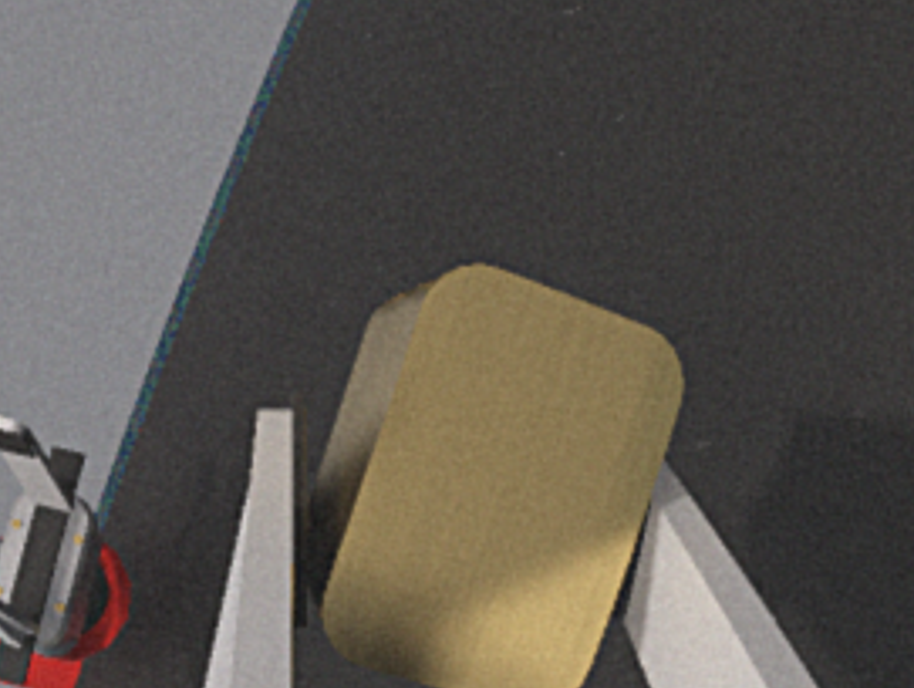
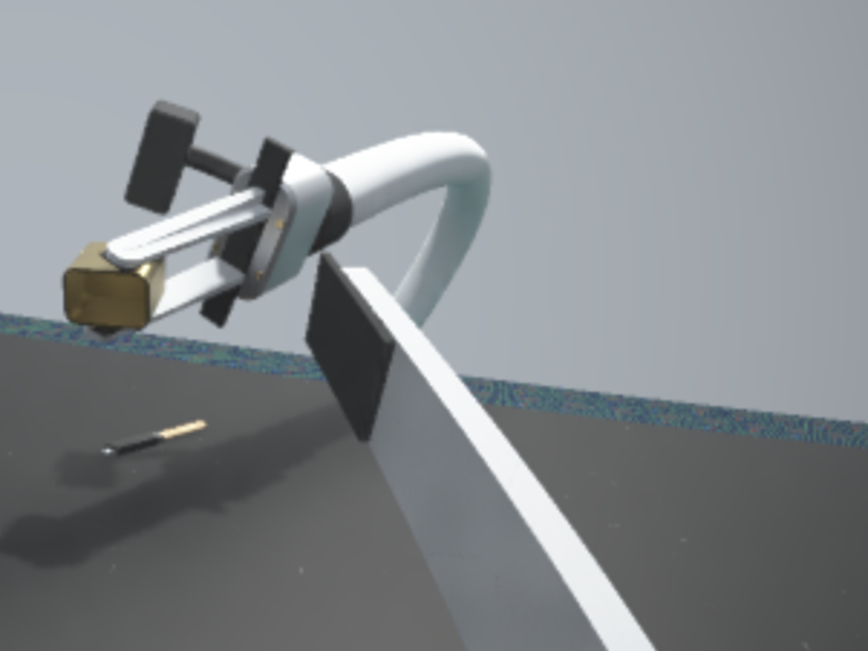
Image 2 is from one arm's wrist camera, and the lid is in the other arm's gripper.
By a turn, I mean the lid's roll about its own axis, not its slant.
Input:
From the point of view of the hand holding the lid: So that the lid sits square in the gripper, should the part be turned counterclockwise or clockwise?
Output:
counterclockwise
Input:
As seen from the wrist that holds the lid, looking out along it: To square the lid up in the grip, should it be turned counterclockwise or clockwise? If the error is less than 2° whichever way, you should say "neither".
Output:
counterclockwise
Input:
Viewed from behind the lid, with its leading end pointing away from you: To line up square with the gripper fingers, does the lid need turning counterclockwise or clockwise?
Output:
counterclockwise
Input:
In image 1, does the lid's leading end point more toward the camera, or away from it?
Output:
away
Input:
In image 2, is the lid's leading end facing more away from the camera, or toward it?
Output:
toward
